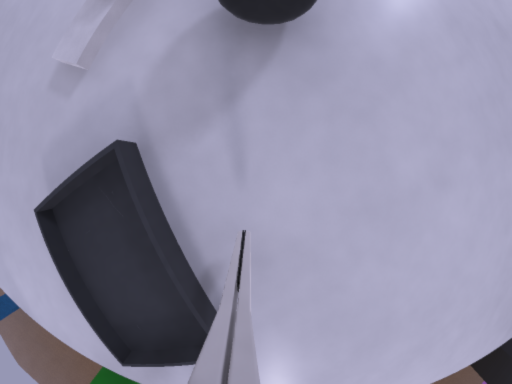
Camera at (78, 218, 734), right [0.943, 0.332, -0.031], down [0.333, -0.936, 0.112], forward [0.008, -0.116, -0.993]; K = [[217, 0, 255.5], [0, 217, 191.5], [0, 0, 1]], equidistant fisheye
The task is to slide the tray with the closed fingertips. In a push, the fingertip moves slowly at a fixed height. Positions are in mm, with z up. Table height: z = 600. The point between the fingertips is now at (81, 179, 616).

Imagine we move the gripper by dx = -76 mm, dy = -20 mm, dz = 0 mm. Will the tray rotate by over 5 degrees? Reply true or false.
true
